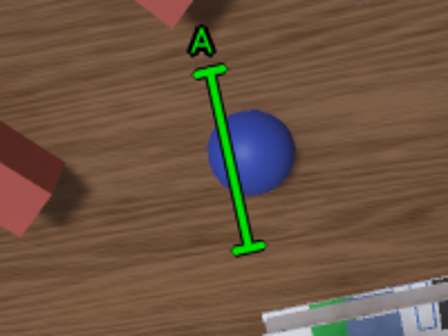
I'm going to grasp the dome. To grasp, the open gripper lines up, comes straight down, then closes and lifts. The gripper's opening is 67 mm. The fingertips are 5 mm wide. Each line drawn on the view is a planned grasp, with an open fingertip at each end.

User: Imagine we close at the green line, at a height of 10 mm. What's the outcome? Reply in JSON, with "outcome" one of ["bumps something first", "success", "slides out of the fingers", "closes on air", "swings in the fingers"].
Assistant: {"outcome": "slides out of the fingers"}
